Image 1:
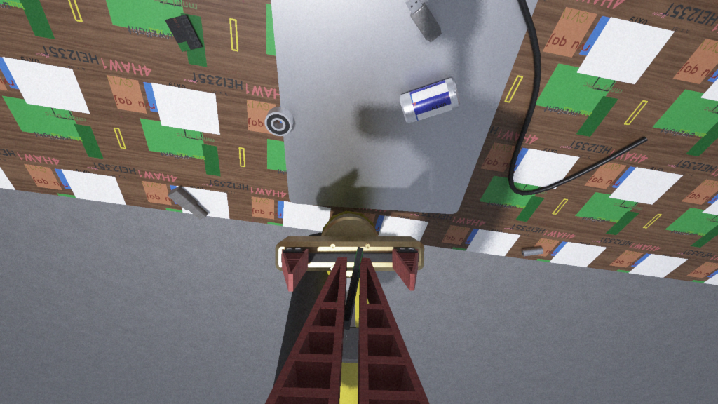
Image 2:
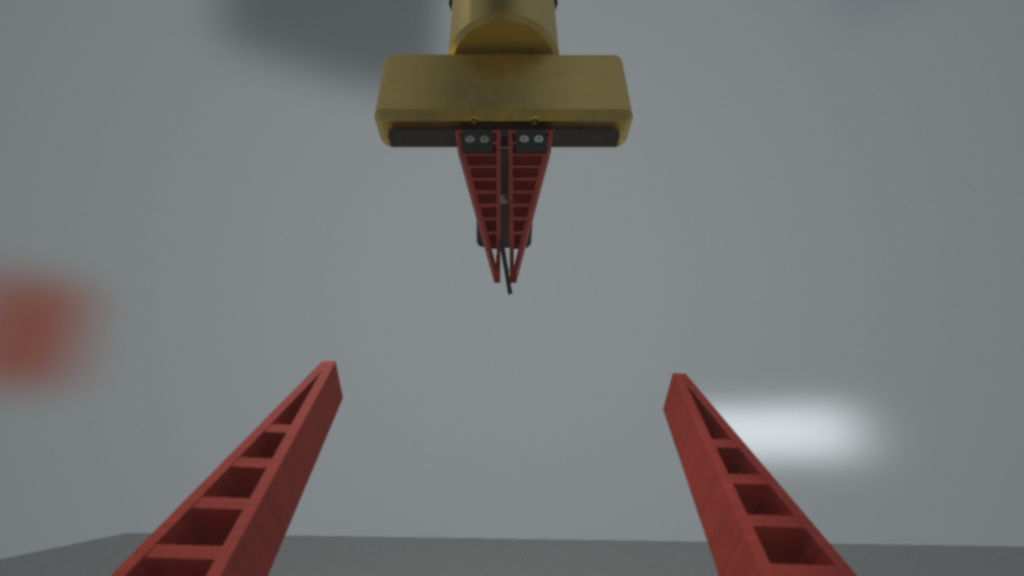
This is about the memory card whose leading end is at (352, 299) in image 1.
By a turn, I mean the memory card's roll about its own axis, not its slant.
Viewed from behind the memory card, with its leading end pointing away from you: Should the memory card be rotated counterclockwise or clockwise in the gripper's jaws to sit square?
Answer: counterclockwise
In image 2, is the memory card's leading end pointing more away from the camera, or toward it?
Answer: toward
